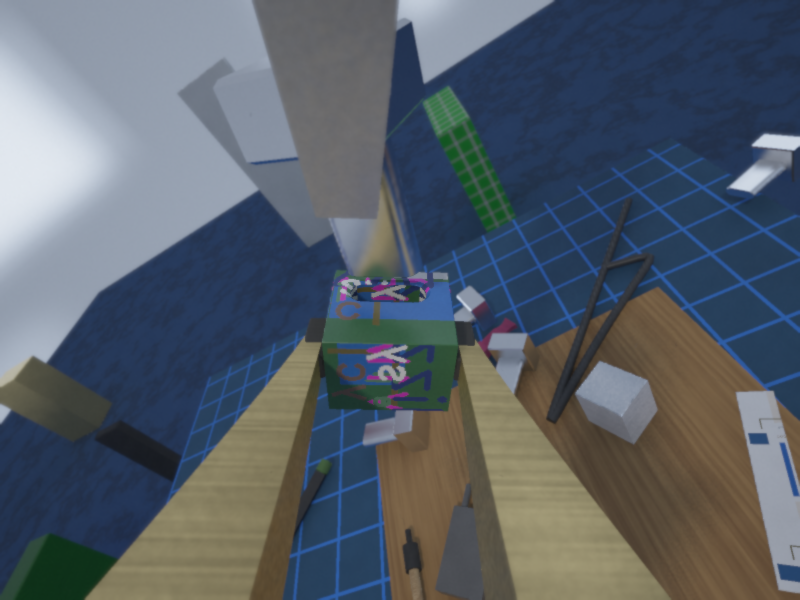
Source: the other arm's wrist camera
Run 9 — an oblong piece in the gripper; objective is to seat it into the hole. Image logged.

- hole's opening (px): (388, 290)
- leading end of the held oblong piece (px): (384, 269)
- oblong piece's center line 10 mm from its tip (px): (374, 234)
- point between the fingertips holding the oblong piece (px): (356, 164)
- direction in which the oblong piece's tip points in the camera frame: [0.23, 0.77, 0.59]
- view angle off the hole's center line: 52.5 degrees
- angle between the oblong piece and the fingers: 15.3 degrees
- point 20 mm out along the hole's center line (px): (389, 225)
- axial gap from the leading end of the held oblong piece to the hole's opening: 10.1 mm
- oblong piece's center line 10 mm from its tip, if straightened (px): (385, 234)
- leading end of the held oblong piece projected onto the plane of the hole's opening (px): (384, 300)

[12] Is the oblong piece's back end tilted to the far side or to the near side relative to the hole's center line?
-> far side

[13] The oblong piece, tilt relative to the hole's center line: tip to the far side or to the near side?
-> near side

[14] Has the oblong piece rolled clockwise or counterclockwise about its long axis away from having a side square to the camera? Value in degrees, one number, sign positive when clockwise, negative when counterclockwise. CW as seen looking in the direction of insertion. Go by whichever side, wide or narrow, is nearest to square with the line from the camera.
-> 31.3

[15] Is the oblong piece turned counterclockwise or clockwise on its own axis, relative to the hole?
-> clockwise

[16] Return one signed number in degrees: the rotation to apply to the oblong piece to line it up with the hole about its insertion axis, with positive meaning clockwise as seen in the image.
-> -20.2

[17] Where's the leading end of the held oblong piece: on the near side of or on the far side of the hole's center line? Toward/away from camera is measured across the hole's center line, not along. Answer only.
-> near side

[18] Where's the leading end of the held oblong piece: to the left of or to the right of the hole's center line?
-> left

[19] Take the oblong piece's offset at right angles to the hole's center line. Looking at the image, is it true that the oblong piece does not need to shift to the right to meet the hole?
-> No

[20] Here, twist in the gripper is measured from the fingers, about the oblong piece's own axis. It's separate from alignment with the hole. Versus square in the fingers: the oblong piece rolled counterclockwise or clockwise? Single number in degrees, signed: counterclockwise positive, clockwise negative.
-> -20.0

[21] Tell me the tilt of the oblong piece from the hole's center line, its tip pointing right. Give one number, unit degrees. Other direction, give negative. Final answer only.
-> 15.3
